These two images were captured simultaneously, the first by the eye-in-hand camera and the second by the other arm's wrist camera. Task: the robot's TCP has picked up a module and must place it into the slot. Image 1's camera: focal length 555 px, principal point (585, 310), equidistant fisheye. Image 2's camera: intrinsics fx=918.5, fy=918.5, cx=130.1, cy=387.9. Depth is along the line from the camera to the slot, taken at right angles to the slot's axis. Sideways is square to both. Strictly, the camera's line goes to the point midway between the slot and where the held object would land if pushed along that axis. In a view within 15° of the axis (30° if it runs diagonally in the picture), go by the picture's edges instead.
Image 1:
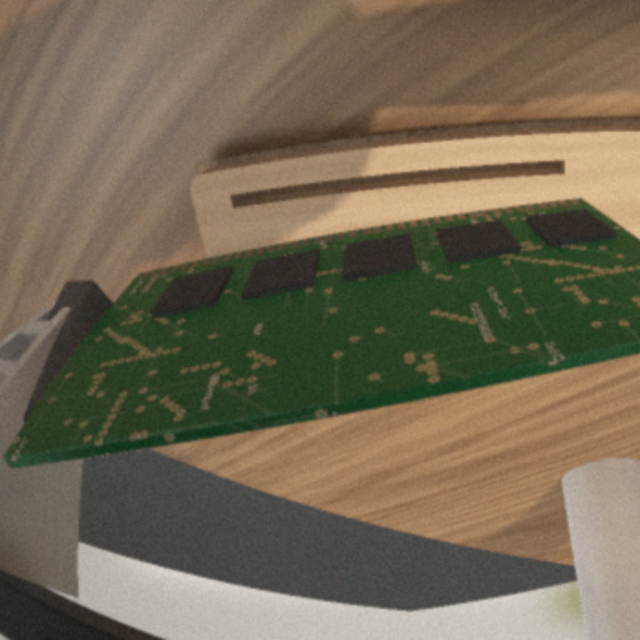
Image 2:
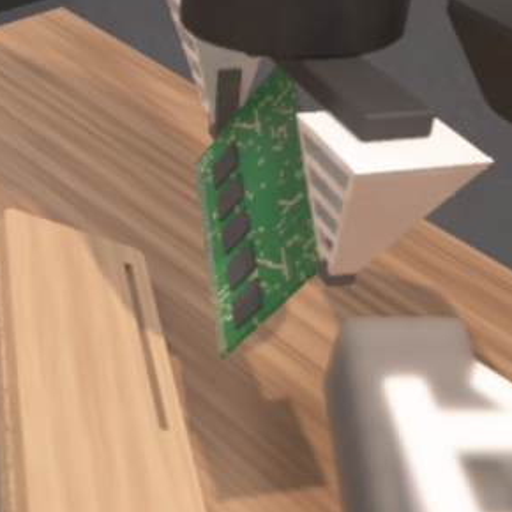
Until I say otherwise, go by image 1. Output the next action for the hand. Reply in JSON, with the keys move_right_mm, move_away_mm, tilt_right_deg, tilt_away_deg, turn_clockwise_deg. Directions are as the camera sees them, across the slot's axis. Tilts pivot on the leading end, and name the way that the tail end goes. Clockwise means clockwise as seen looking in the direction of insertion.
{"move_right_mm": 1.1, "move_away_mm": 1.5, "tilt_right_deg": -7, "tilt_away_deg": 8, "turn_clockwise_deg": 0}
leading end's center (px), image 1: (354, 234)
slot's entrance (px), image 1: (389, 180)
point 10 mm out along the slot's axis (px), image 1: (382, 193)
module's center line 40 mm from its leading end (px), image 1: (349, 354)
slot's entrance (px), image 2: (144, 339)
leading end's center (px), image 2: (207, 254)
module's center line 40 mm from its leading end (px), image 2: (286, 169)
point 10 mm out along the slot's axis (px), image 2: (158, 318)
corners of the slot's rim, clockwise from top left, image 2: (123, 262), (131, 264), (169, 431), (159, 429)
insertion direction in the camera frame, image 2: [-0.45, 0.66, 0.60]
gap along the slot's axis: 39 mm
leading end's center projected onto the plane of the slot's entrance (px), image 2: (149, 340)
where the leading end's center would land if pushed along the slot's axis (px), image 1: (388, 172)
